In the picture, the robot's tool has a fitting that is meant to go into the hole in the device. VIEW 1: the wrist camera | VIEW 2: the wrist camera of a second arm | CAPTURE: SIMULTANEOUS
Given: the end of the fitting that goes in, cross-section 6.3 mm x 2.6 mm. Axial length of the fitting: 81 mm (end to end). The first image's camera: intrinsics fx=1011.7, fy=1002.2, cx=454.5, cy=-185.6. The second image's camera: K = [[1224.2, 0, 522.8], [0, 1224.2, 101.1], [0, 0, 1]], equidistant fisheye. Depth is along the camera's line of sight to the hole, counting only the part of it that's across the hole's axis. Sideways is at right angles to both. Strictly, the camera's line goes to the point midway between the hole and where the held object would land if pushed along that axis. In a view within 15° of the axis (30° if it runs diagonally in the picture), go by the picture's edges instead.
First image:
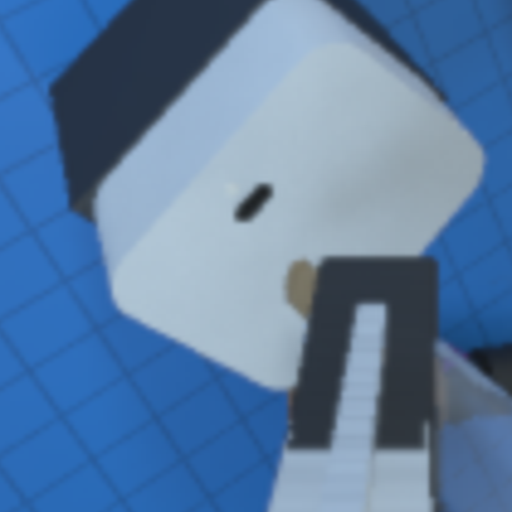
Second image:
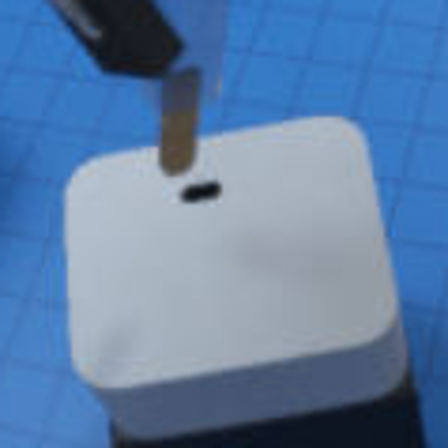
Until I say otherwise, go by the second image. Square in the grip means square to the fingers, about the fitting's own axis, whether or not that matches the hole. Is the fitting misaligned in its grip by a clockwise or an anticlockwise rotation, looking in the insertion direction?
Clockwise
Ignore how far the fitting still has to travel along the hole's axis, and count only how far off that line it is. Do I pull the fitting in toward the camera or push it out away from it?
Push it out away from the camera, 4.1 mm.
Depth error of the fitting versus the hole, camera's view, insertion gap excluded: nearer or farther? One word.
nearer
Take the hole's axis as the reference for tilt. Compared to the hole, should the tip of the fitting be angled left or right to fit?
Right.
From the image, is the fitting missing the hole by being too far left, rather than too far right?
Yes
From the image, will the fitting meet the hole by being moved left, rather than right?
No
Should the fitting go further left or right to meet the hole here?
right
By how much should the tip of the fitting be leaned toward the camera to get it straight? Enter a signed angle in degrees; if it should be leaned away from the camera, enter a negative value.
-5°
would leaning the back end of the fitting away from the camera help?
no
